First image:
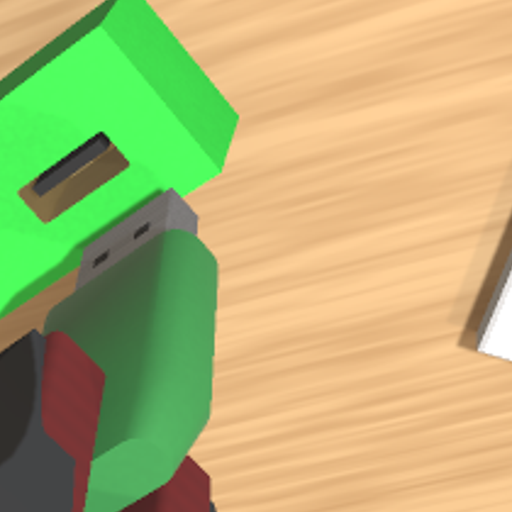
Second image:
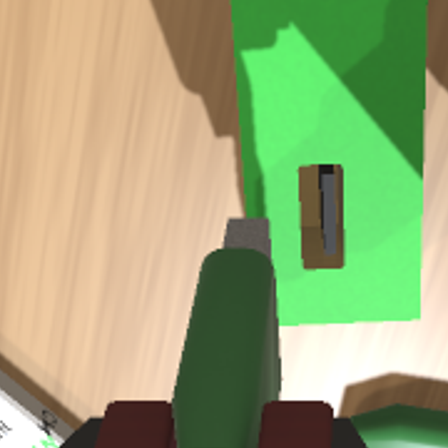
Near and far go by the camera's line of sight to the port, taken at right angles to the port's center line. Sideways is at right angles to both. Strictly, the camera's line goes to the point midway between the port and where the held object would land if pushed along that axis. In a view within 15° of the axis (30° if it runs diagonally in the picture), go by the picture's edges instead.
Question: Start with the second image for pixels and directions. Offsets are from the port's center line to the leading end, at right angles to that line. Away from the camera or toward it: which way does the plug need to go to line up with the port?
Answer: toward

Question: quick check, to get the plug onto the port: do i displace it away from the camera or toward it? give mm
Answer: toward the camera, 3.6 mm

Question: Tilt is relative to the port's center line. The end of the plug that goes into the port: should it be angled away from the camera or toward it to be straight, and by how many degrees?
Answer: Away from the camera, 4°

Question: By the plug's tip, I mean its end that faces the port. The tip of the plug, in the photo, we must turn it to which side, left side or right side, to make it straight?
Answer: left

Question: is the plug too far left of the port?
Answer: yes

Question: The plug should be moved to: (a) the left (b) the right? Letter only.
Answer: b
